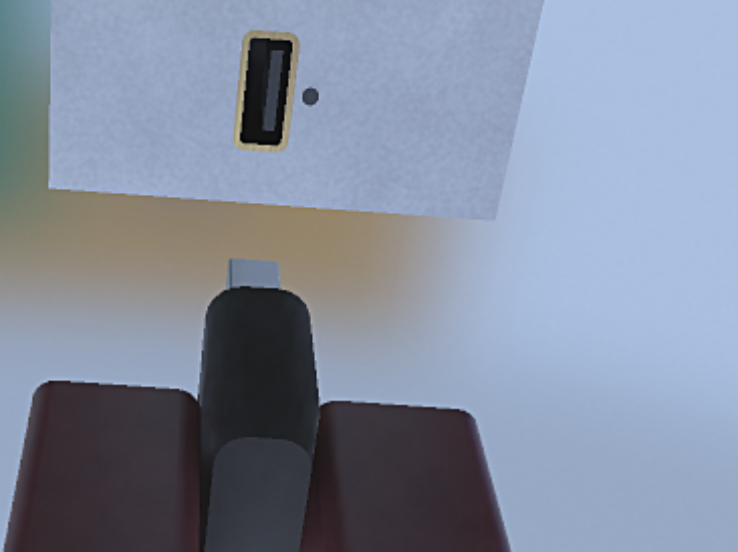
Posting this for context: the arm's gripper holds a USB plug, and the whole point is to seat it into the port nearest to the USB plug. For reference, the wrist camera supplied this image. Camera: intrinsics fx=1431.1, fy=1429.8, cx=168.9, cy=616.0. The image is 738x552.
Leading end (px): [246, 320]
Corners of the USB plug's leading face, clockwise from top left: [228, 256], [279, 260], [264, 379], [216, 376]
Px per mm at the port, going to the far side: 8.4
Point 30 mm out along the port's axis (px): [273, 193]
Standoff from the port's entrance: 54.5 mm
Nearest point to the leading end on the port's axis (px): [282, 302]
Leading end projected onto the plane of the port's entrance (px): [238, 107]
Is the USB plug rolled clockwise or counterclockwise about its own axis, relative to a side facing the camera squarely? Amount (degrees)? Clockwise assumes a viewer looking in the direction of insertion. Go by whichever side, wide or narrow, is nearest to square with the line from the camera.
Clockwise, 7.8 degrees
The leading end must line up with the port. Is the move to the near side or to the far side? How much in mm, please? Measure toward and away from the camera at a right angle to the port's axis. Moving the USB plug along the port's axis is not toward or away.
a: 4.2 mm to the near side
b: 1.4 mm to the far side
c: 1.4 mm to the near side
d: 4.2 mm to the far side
c
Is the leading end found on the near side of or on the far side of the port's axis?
Far side
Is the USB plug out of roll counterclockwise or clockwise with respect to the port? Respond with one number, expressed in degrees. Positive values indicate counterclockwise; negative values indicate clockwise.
-0.1
